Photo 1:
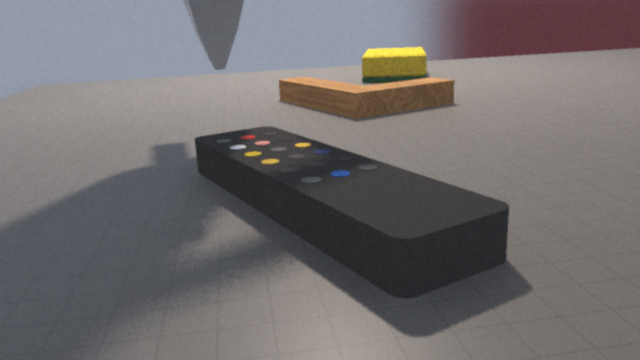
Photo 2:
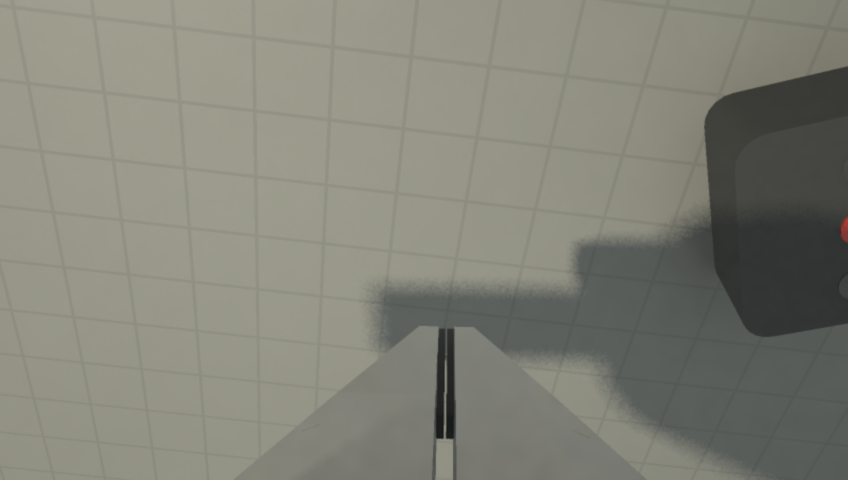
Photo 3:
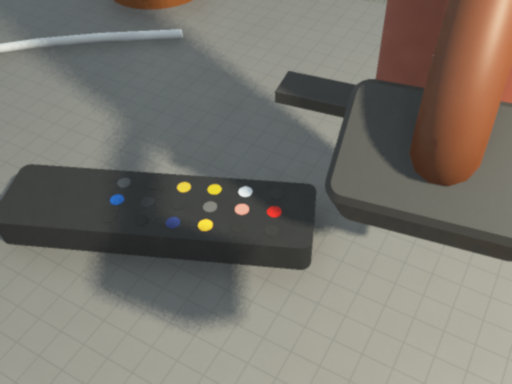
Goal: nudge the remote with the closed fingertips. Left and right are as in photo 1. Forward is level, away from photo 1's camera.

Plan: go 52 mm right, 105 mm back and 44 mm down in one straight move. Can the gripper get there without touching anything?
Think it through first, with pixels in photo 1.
Path of the gripper's tip: [219, 69] to [309, 196]
Height above the table: 44 mm to -1 mm
After 76 mm, a finger hits the remote at [262, 136].
Answer: No
